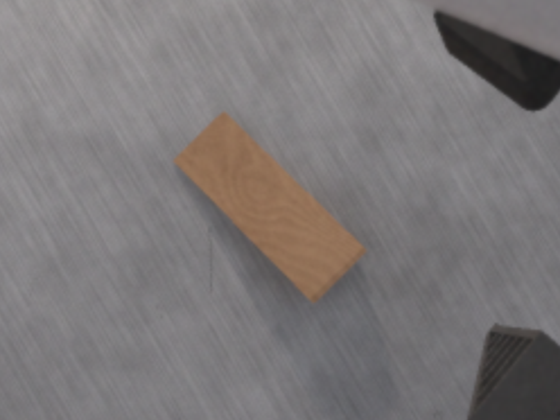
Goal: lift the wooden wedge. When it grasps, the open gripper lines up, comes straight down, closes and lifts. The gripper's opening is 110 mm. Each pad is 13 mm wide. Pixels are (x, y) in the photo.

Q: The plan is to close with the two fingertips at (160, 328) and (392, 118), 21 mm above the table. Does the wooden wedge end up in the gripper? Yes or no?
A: Yes
